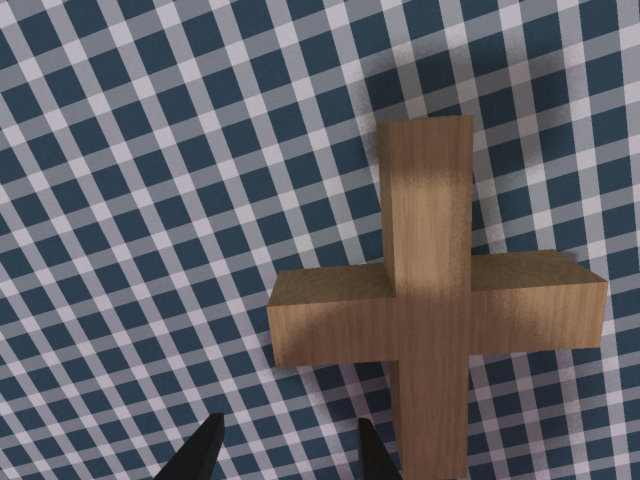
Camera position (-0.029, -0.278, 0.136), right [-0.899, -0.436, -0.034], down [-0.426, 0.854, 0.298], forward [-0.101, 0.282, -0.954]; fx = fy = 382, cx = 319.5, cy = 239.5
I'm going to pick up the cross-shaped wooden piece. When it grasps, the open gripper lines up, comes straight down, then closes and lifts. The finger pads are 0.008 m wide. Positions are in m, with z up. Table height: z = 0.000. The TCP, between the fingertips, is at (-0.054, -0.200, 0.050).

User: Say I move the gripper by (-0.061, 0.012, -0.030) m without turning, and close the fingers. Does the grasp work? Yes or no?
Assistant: Yes

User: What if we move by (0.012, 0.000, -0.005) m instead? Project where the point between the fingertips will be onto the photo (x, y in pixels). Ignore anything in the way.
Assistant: (254, 395)

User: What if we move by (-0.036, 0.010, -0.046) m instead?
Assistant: (372, 390)

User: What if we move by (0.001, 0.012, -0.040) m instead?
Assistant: (285, 367)

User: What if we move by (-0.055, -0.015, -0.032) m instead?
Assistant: (455, 384)

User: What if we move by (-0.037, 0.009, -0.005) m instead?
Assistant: (391, 479)

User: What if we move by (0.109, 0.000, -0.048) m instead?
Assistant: (36, 214)
